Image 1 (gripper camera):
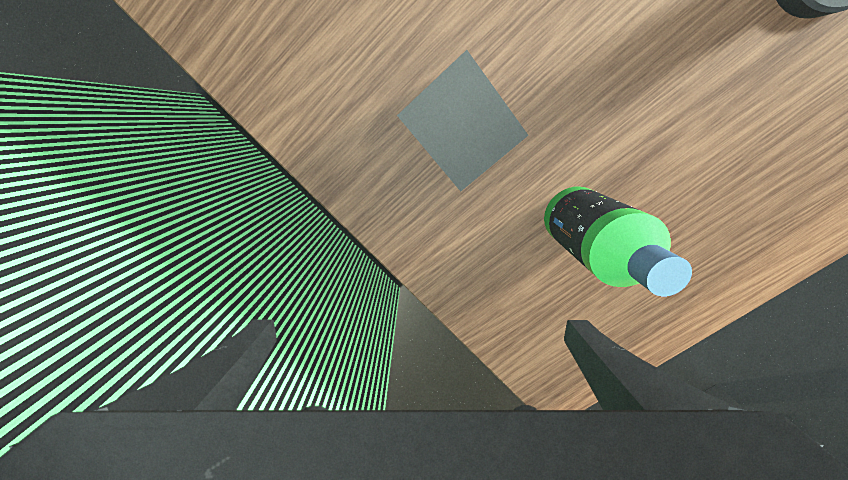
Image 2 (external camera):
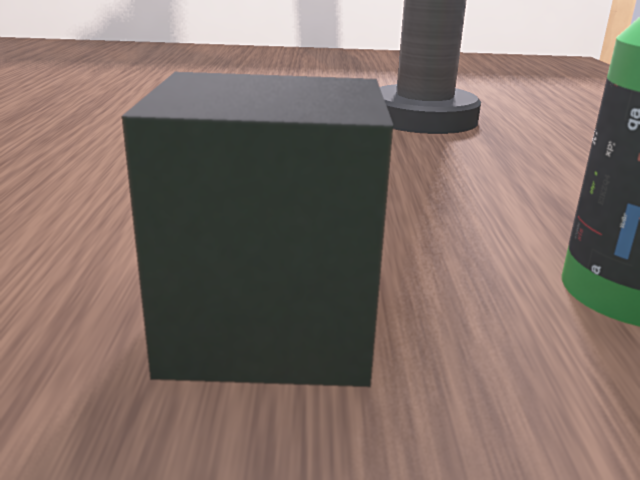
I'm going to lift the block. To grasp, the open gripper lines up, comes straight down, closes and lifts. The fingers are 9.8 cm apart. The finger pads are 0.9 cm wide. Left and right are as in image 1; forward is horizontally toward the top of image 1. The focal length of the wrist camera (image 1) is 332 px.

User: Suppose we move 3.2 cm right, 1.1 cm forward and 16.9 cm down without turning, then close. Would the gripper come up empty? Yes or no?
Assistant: Yes

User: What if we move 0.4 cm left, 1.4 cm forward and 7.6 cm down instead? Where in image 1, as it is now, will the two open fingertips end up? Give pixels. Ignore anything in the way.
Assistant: (322, 223) and (504, 223)

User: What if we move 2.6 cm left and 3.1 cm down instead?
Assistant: (243, 286) and (475, 286)

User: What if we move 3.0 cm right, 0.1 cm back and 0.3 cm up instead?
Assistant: (362, 337) and (657, 337)

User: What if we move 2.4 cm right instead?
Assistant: (347, 329) and (636, 329)

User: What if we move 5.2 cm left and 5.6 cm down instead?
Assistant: (216, 261) and (415, 262)

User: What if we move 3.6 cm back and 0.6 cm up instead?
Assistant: (283, 425) and (557, 424)

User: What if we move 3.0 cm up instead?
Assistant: (226, 399) and (612, 399)
